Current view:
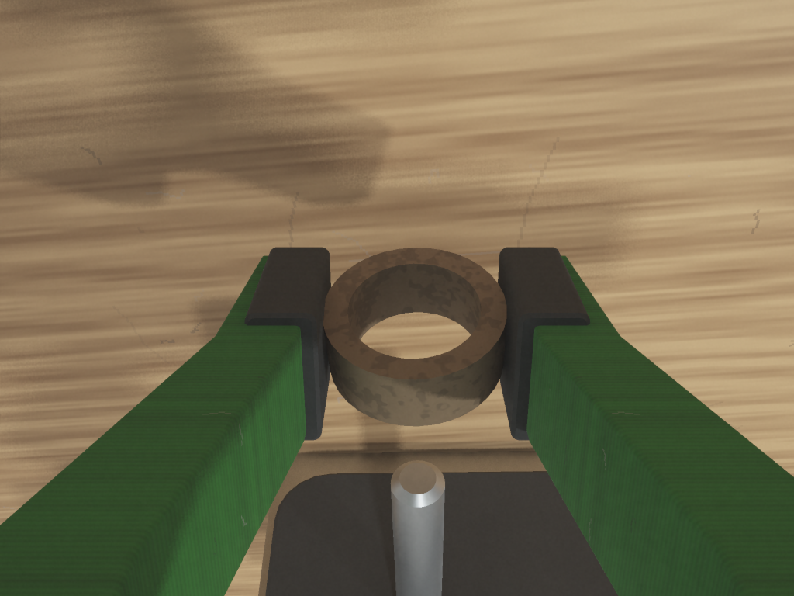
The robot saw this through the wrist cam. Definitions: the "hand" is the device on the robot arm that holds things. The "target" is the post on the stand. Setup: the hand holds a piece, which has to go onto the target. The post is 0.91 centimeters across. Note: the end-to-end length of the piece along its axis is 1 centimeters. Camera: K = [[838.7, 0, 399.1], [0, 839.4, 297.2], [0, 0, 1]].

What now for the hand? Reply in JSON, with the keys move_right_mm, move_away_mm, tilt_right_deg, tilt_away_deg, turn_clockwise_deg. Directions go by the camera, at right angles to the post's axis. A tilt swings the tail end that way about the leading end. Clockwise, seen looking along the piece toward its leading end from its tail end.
{"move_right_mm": 0.0, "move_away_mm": -0.6, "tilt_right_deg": 1, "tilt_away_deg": 0, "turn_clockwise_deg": 0}
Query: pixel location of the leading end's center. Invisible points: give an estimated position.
(416,357)
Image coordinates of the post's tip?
(417,478)
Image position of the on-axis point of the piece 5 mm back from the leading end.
(415,332)
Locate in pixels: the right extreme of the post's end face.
(436,478)
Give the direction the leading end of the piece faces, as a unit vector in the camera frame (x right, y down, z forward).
[0.04, 0.71, 0.70]
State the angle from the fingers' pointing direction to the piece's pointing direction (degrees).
71°
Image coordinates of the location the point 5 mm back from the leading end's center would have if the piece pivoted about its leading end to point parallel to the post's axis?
(416,332)
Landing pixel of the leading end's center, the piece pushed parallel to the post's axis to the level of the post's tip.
(417,474)
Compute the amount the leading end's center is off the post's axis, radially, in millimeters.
0.6 mm
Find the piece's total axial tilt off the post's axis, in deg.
1°
